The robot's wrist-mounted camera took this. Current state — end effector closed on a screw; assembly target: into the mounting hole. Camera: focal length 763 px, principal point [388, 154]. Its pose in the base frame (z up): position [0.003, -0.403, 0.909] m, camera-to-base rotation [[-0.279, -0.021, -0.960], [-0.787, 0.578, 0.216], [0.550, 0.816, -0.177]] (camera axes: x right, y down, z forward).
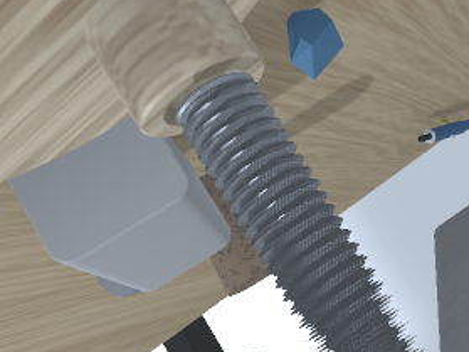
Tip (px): [214, 97]
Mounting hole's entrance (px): [205, 98]
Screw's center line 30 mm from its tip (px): [358, 332]
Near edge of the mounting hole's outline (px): [195, 83]
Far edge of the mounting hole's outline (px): [214, 111]
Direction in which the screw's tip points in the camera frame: [-0.54, -0.82, 0.20]
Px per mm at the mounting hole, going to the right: 8.7
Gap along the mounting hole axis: 2.3 mm
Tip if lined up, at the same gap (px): [215, 114]
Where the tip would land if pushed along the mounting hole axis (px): [203, 80]
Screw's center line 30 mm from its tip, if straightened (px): [361, 330]
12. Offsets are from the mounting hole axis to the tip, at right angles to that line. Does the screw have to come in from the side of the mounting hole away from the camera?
No
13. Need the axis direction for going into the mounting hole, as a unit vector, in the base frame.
[0.00, 0.00, -1.00]
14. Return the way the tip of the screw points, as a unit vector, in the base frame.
[-0.02, 0.00, -1.00]
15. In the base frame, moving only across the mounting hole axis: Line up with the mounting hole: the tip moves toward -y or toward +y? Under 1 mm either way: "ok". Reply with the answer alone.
+y
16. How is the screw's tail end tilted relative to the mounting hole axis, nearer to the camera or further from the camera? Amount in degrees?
Nearer, 1°
